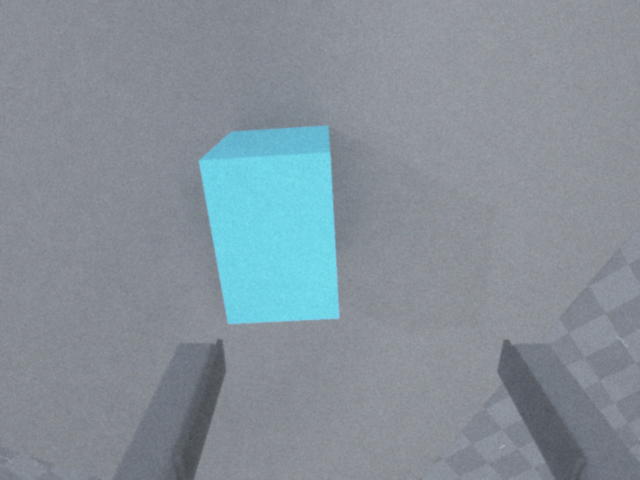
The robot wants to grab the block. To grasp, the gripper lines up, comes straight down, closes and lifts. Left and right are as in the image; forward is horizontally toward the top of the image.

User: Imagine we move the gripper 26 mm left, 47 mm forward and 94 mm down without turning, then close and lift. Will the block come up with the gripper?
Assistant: No
